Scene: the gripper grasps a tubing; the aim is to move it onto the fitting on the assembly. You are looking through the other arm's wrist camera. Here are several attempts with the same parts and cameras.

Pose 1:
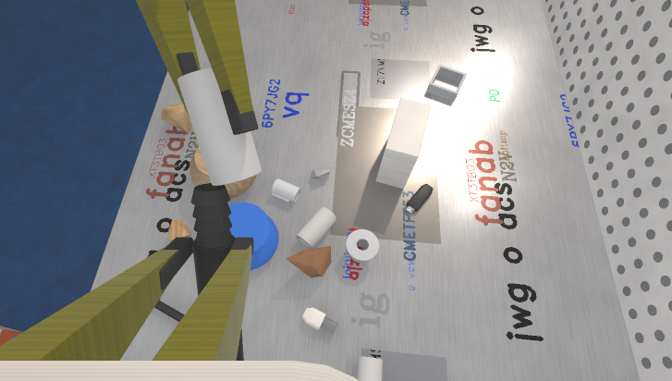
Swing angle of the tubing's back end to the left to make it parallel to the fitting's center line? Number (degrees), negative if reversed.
-13

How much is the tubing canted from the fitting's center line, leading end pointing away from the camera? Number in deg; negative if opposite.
-6

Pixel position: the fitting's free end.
(209, 187)

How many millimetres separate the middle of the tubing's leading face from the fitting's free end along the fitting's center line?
4.0 mm

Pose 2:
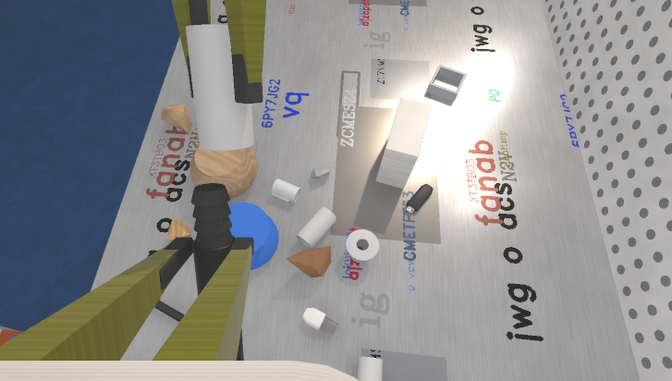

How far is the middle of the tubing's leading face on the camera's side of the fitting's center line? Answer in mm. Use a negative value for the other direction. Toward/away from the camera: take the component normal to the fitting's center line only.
3.0

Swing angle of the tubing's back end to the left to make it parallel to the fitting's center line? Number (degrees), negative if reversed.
-1

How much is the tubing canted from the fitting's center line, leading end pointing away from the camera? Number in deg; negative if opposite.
3

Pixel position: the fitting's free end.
(209, 187)

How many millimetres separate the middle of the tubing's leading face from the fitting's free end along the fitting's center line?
18.7 mm

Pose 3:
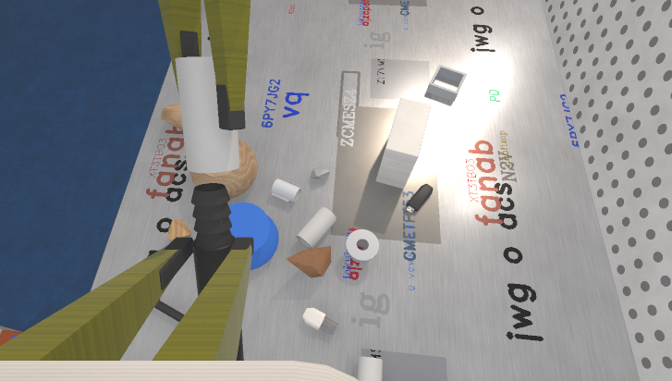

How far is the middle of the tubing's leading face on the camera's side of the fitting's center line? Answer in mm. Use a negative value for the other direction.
-2.0

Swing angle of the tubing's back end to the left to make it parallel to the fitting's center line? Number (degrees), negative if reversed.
0

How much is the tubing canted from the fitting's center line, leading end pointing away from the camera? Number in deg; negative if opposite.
-1

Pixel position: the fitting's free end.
(209, 187)

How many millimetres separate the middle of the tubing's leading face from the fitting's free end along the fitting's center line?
7.9 mm

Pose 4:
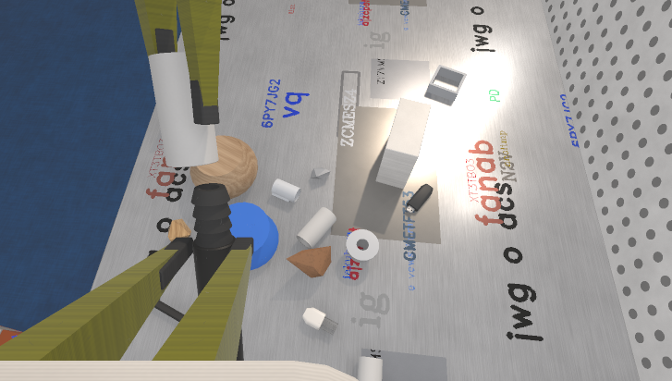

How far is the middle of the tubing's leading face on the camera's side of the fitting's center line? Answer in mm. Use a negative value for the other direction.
-8.2

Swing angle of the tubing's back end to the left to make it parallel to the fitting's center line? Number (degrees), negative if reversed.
-3

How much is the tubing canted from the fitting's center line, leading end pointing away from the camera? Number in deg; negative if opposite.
-4

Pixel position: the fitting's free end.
(209, 187)

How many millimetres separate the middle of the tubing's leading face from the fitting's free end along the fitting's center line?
9.5 mm

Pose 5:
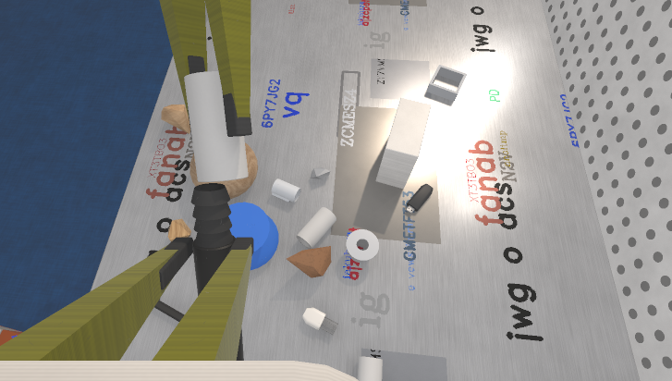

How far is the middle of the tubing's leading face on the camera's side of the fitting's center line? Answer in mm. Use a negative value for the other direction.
-4.4

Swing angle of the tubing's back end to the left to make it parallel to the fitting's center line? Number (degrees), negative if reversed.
-2

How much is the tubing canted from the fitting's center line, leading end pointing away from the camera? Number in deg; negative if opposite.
-10

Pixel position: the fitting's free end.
(209, 187)

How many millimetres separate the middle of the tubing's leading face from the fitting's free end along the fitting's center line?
2.1 mm

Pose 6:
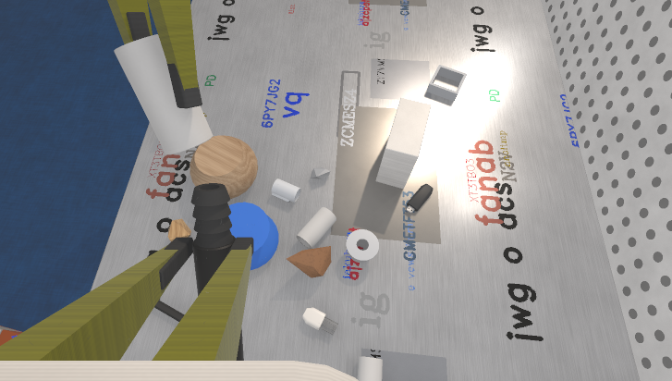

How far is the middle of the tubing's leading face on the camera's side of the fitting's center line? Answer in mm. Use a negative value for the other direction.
-13.0

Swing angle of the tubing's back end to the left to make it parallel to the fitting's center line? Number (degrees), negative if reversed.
-19

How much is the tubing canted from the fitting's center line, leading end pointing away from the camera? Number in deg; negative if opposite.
1

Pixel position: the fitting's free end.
(209, 187)

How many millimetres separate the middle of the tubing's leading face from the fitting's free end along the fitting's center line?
16.8 mm

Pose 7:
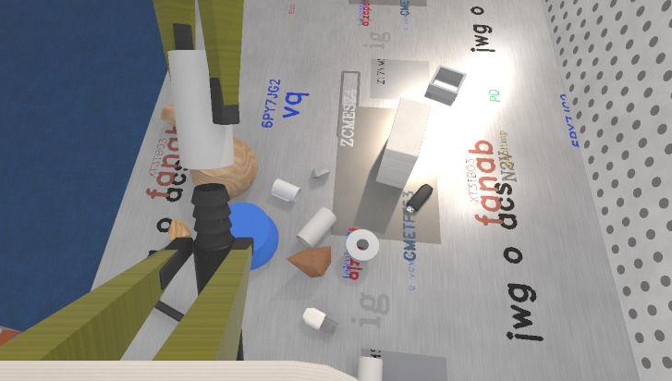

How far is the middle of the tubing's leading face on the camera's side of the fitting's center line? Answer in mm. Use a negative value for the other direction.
0.0

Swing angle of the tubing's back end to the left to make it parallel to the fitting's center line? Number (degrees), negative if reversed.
0

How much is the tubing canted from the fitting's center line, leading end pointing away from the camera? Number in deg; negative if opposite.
0

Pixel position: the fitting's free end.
(209, 187)

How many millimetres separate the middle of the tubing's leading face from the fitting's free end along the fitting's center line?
10.2 mm

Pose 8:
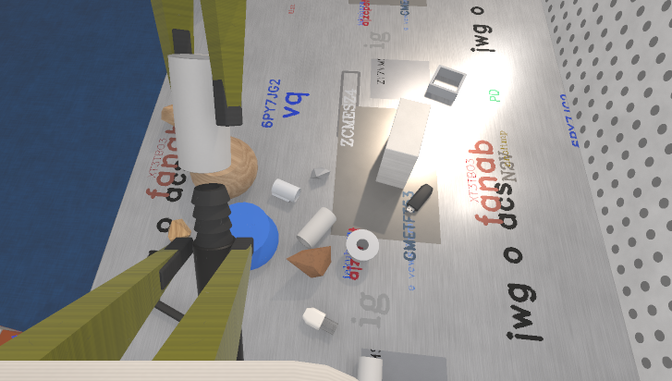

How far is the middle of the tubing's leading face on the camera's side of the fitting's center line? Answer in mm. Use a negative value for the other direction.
-5.6

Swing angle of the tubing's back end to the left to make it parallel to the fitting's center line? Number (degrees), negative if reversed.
1

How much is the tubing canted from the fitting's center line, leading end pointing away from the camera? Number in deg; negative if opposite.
9

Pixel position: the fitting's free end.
(209, 187)

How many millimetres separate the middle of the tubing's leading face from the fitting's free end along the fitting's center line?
9.2 mm
